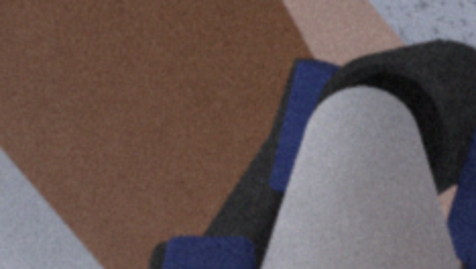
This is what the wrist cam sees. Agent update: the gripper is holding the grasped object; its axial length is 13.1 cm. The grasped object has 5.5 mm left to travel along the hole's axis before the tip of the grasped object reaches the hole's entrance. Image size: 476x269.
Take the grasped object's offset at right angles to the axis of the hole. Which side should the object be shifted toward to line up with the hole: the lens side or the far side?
the lens side

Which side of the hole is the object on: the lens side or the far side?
the far side

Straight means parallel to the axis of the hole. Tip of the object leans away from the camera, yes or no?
Yes

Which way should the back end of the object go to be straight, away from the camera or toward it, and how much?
Away from the camera, 23.0 degrees.

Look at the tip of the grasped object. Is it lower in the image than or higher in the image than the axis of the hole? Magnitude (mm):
Lower, 0.3 mm

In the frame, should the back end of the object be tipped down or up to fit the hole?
up

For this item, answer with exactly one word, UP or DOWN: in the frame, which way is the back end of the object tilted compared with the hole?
DOWN
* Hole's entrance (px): (383, 135)
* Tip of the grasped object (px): (361, 145)
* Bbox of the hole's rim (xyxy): [329, 73, 440, 194]
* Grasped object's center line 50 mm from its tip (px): (361, 200)
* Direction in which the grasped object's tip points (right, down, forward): [0.01, -0.33, 0.94]
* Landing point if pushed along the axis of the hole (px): (372, 141)
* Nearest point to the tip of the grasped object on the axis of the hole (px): (373, 139)
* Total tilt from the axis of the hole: 24.9°
